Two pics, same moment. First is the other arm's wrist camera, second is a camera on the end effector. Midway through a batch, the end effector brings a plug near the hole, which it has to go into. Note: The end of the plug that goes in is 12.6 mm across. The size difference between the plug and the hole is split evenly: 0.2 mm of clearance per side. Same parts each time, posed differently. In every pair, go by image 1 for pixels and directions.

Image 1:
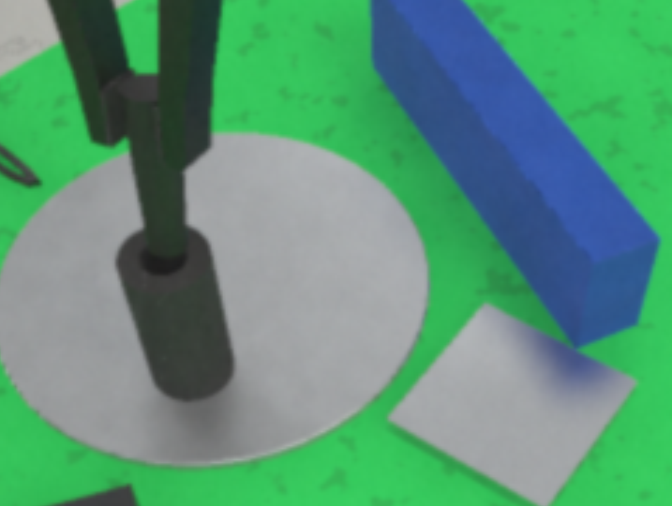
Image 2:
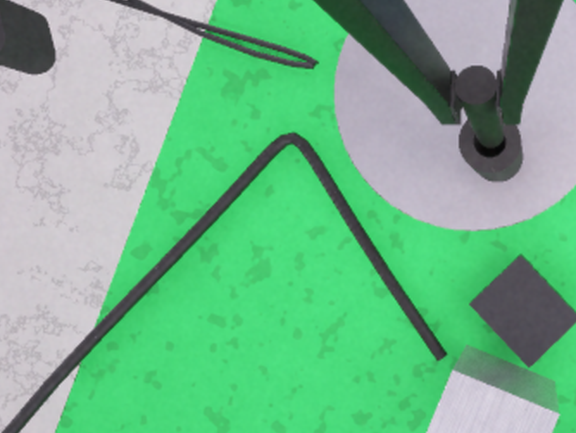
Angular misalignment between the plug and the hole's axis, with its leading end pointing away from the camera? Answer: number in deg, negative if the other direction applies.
-9
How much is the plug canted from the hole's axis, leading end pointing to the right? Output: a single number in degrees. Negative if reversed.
-6
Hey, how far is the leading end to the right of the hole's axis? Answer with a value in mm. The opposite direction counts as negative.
1.9
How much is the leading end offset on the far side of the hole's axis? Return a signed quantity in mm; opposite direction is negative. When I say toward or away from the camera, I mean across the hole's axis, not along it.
1.2
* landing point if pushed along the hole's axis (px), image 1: (169, 252)
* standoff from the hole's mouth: 2.6 mm

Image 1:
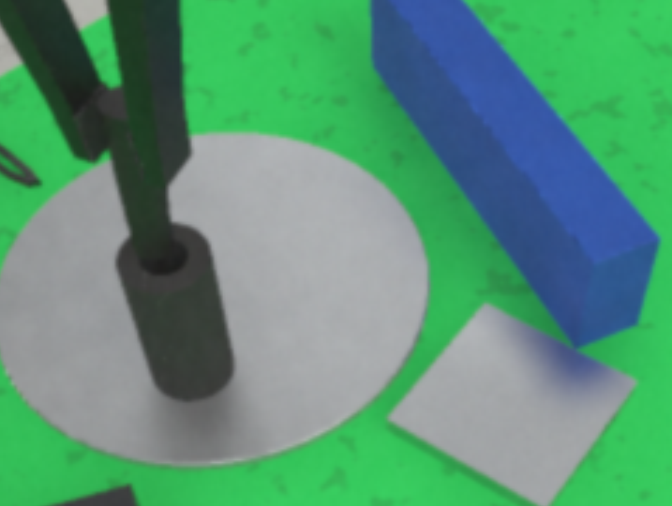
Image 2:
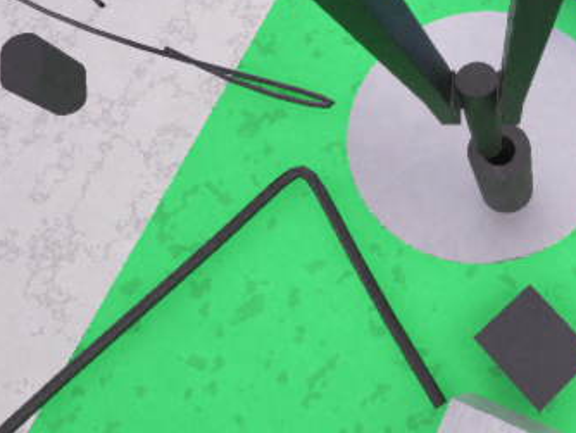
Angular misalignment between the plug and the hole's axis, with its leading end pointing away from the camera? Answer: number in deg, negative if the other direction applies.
-3
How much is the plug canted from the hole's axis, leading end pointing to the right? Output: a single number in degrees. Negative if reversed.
-4
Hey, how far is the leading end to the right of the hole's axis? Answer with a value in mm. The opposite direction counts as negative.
-1.8
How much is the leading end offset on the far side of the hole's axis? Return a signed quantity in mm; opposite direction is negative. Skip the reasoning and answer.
4.0
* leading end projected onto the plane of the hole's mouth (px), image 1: (153, 247)
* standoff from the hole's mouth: 0.6 mm

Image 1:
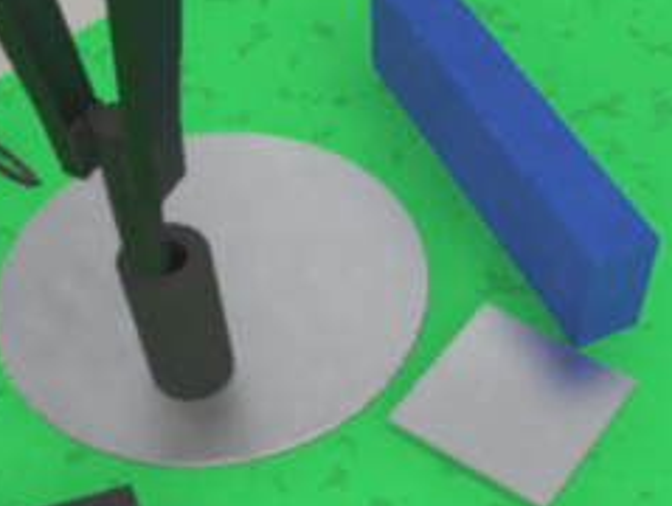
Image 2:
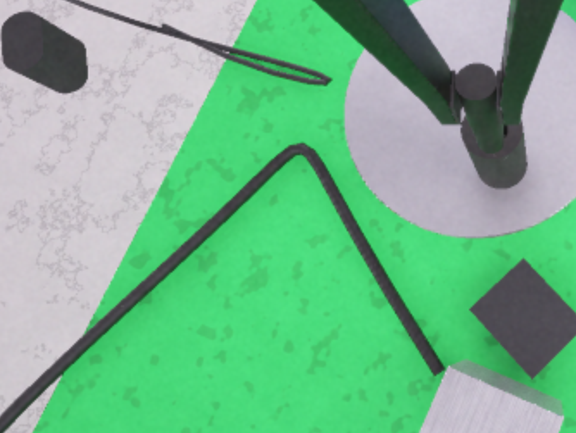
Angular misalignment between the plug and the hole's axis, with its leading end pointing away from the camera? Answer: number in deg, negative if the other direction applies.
-4
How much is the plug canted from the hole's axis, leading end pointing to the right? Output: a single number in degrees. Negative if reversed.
-3
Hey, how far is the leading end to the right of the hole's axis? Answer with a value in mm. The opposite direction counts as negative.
-4.2
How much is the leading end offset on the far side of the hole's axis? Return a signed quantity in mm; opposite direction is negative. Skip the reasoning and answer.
-4.7
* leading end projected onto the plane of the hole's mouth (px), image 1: (151, 273)
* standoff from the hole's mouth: 3.1 mm

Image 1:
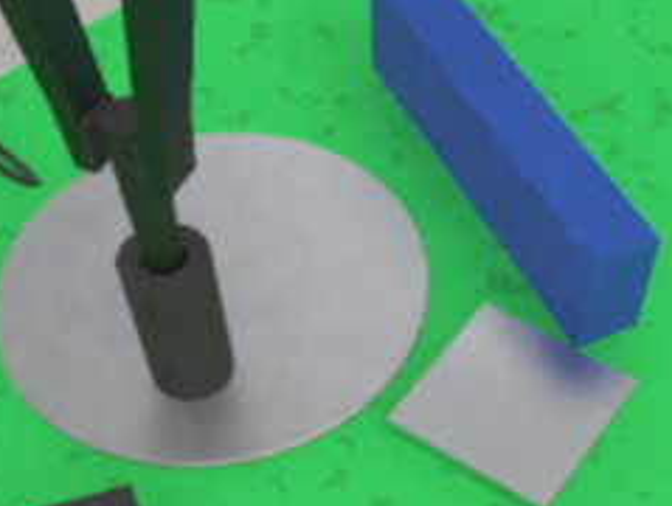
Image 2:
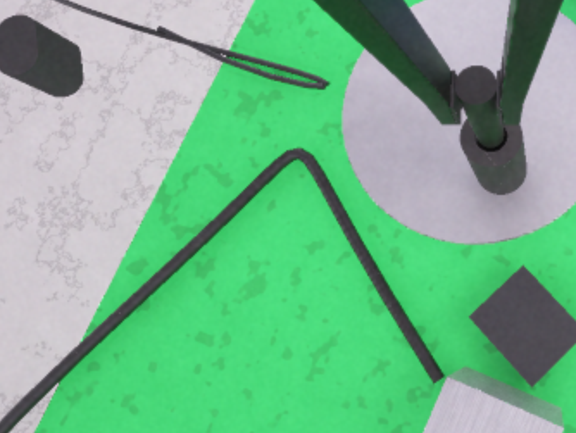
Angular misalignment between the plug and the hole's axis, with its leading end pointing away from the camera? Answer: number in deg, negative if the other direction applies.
0
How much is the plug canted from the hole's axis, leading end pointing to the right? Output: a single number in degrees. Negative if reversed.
0
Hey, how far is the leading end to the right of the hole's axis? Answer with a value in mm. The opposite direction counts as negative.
0.0
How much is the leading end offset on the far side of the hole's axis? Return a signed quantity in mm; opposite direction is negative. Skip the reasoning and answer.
0.0
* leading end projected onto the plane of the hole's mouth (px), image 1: (163, 257)
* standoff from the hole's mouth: 1.7 mm
